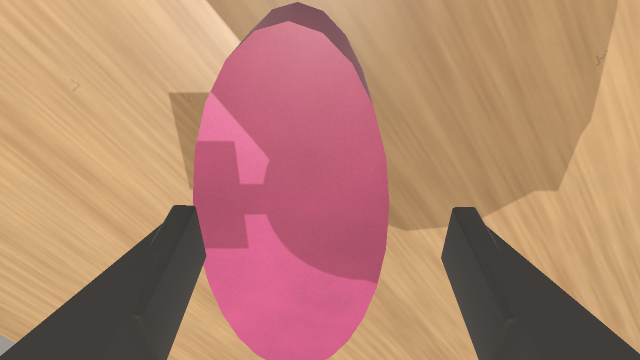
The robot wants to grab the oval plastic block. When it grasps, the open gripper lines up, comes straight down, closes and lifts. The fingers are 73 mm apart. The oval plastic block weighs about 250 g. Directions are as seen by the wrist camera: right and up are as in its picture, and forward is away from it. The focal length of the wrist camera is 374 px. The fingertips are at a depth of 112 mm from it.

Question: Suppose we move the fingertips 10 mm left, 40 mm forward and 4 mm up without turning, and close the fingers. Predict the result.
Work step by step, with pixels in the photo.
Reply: Open fingertips: (207, 207) and (387, 209)
Their height above the table: 13 mm
Way in: clear.
The fingers overlap it by 24 mm from their tips.
Width at the pads: 65 mm
Once gripped, the pads press on it head-on.
Weight: about 250 g
Center of mass: (295, 214), 2 mm horizontally from the middle of where it's gripped
The pads can hold that.
Answer: It's held firmly, and lifts cleanly.
